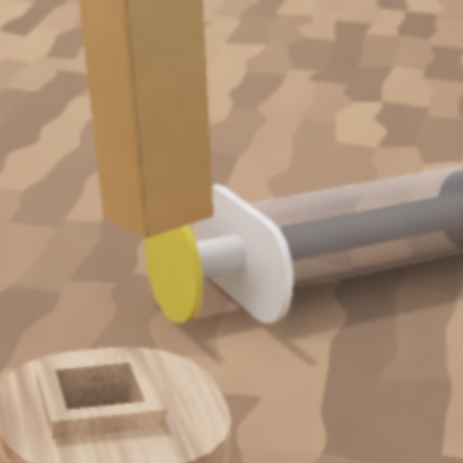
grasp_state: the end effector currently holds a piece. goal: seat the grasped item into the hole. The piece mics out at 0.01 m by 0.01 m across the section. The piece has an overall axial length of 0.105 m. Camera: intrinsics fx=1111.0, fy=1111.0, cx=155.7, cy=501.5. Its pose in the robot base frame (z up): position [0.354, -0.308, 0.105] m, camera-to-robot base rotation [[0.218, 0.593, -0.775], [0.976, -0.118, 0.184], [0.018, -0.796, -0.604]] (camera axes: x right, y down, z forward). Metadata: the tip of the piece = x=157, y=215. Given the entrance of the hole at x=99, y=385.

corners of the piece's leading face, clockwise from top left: x=100, y=214, x=169, y=193, x=216, y=215, x=144, y=239
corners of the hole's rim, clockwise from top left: x=54, y=369, x=129, y=362, x=145, y=401, x=66, y=409
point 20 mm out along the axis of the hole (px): x=97, y=246
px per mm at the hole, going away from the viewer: 3.9
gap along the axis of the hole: 25.3 mm
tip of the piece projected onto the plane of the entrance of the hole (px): x=154, y=397
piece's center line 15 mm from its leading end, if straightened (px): x=160, y=86
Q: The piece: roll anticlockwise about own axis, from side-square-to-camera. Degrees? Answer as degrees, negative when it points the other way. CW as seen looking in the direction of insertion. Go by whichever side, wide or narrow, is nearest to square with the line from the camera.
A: 31
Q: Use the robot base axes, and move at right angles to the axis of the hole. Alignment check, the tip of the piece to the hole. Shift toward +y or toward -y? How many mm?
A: 6.6 mm -y
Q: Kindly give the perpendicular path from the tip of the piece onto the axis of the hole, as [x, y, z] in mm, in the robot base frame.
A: [-4.3, -6.6, 0.0]
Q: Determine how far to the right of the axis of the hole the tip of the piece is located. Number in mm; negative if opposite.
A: 7.3
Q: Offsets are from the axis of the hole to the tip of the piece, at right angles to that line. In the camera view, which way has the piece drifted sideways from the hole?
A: To the right
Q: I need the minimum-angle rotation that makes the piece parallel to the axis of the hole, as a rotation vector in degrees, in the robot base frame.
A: [-5, 2, 0]
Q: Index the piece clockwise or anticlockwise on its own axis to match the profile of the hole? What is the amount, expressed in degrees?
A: 20° clockwise
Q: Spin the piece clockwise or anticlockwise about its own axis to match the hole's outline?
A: clockwise
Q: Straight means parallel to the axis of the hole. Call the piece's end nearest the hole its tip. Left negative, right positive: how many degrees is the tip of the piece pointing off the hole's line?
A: 6°
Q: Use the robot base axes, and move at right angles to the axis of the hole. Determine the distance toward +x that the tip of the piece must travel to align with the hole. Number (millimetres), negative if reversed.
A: -4.3
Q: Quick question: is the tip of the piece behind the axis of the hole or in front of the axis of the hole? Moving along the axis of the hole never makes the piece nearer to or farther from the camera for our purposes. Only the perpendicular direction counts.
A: in front
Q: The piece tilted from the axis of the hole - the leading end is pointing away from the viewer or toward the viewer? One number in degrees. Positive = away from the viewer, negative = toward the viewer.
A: -1
